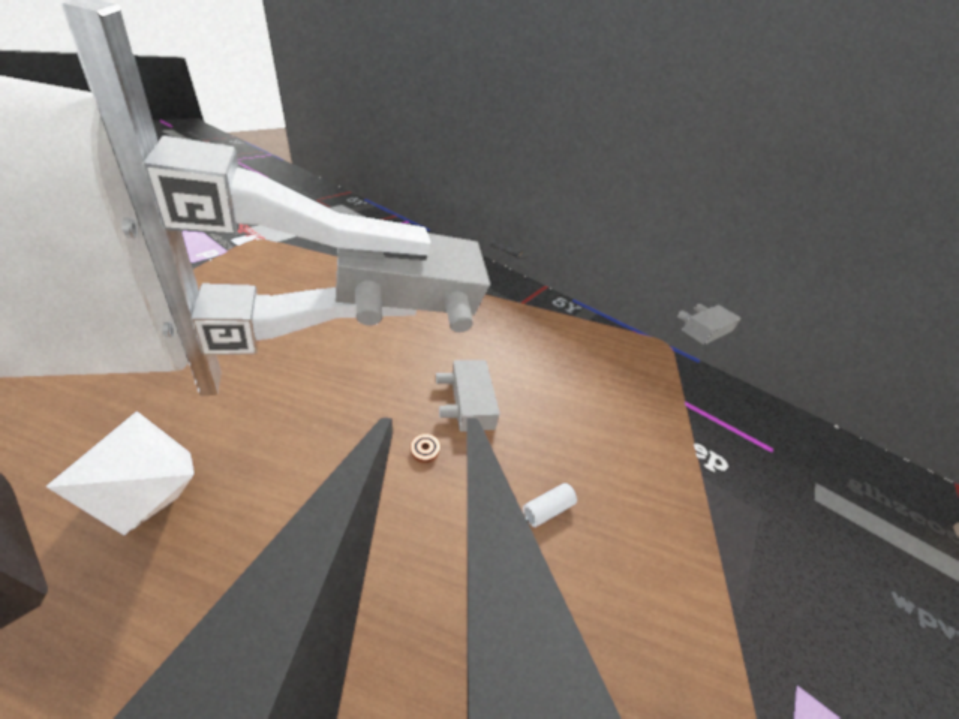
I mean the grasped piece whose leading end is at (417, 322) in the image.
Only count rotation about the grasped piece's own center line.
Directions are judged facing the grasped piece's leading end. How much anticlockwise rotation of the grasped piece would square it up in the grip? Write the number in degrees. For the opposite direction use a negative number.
2
